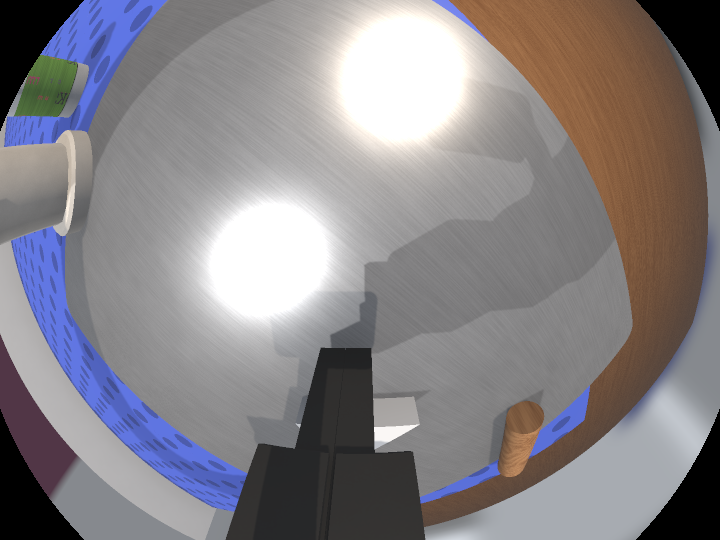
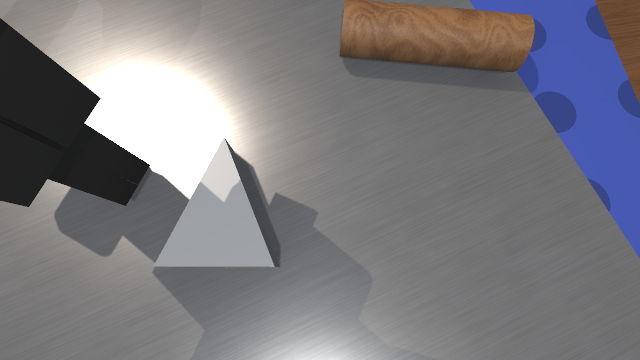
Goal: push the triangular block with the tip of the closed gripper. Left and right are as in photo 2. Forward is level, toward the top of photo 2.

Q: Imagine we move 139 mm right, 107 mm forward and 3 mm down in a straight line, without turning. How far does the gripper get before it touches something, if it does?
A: About 133 mm
